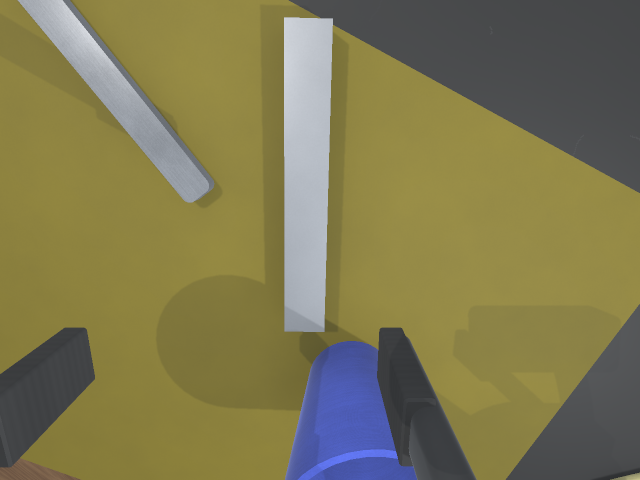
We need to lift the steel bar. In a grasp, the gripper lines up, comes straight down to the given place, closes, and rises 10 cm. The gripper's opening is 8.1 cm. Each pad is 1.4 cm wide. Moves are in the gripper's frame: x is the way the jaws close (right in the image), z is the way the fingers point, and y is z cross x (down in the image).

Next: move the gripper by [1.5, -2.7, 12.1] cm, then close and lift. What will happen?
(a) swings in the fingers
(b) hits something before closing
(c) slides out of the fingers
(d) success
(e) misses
d
